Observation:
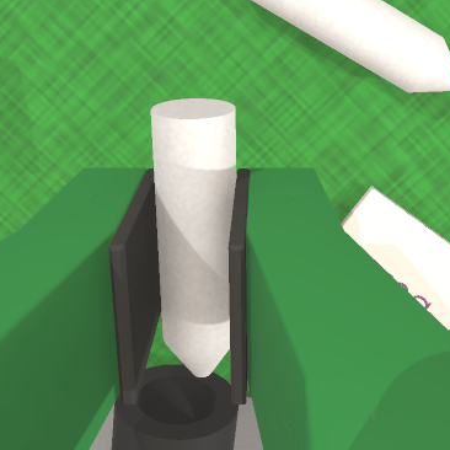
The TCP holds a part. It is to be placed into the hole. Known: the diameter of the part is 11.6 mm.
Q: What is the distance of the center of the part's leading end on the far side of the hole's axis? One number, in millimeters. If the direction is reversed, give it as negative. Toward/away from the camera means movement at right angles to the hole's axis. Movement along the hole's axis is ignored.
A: -1.7
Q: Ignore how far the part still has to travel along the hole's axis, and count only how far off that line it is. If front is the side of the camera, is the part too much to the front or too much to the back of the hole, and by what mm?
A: Too much to the front, 1.7 mm.
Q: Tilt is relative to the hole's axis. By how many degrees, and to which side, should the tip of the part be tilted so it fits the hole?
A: 6.6° to the left
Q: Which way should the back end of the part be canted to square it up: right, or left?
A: It should be canted right.
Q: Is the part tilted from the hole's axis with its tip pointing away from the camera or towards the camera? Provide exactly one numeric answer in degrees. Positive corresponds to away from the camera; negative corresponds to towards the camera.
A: +3.6
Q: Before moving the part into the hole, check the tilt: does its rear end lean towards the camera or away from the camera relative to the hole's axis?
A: Towards
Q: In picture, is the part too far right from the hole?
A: Yes
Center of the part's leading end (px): (202, 371)
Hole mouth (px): (177, 398)
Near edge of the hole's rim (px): (174, 424)
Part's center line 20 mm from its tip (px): (198, 256)
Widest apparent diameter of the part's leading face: 19 px
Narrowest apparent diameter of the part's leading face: 12 px
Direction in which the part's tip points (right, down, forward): [0.00, 0.95, 0.31]
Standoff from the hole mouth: 6.3 mm
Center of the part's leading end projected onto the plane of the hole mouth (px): (198, 406)
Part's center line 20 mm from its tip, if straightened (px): (214, 253)
